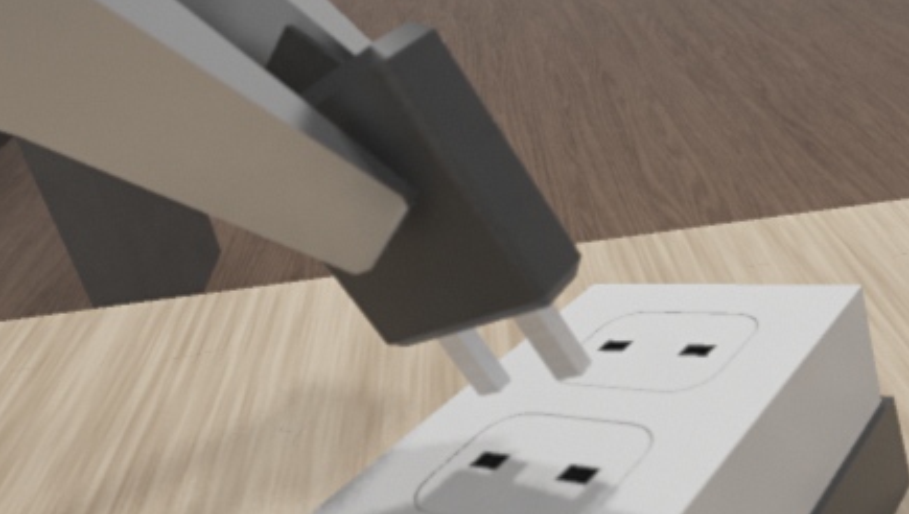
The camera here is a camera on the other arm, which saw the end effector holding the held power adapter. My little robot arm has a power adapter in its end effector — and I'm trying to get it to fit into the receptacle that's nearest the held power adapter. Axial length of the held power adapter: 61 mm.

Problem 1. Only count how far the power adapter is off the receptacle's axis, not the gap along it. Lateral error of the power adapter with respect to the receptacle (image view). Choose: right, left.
Right
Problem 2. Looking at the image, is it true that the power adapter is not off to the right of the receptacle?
No
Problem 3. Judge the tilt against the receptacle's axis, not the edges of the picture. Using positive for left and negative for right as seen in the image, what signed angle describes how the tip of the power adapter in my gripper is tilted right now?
-15°
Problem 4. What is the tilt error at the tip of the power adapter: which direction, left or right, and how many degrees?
Right, 15°
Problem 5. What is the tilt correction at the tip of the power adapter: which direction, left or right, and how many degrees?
Left, 15°
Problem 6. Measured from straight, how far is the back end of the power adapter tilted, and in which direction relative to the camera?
5°, away from the camera
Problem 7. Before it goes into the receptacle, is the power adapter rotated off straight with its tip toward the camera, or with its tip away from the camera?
It's rotated with its tip toward the camera.
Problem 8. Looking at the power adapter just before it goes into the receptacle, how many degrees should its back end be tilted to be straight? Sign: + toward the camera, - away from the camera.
+5°
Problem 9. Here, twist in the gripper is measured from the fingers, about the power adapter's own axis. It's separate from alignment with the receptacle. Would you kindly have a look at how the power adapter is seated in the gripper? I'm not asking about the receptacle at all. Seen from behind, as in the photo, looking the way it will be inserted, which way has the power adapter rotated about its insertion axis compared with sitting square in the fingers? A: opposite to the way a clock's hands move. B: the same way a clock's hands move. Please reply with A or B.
B
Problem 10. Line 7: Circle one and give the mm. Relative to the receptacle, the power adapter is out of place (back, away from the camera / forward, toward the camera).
Back, away from the camera, 2.0 mm
